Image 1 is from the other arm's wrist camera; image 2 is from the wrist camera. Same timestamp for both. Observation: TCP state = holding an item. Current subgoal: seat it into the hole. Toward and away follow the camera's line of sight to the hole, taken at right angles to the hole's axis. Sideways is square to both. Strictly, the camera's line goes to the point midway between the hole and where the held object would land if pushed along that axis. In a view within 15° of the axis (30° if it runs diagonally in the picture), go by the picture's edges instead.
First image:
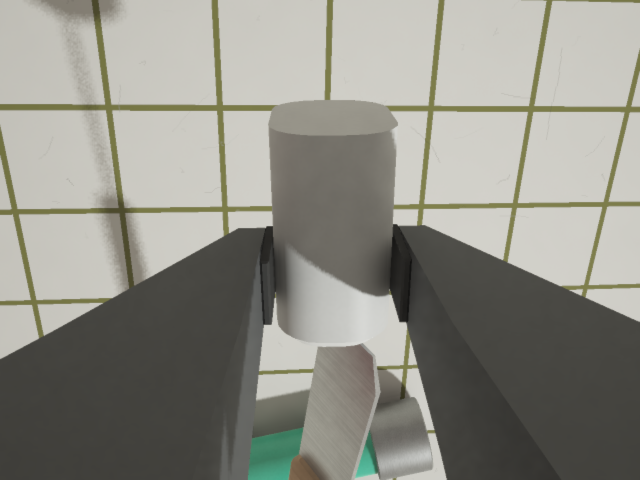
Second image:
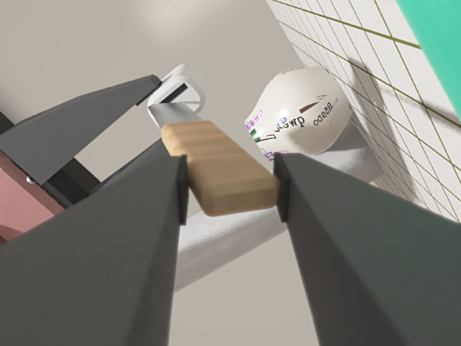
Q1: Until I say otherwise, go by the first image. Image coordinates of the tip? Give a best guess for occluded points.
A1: (354, 337)

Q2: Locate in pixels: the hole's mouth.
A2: (351, 311)

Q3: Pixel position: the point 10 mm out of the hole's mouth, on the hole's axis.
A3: (351, 352)

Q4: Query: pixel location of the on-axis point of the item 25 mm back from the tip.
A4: (337, 412)

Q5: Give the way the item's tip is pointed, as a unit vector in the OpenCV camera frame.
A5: [0.12, -0.78, -0.61]

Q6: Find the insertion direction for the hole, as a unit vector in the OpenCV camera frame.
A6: [-0.01, -0.91, -0.41]

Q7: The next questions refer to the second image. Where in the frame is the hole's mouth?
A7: (170, 98)

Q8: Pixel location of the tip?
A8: (164, 103)

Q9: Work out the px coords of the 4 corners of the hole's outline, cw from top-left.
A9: (152, 108), (184, 82), (188, 88), (157, 113)

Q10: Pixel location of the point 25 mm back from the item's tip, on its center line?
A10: (173, 114)

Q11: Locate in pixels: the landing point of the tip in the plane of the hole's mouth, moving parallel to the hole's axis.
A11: (165, 101)

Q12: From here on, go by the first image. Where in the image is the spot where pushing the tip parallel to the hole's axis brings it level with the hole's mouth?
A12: (355, 320)

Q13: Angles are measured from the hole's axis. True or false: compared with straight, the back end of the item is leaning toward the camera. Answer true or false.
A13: false

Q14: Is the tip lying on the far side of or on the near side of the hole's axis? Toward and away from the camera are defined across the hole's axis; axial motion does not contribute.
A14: near side

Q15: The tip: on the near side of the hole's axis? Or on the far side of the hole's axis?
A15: near side

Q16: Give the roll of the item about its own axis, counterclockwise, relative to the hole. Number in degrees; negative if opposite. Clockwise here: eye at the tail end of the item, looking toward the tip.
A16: -38

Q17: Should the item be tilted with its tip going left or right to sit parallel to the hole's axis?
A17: left

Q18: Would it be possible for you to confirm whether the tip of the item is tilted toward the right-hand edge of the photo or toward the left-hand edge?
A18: It is tilted toward the right-hand edge.
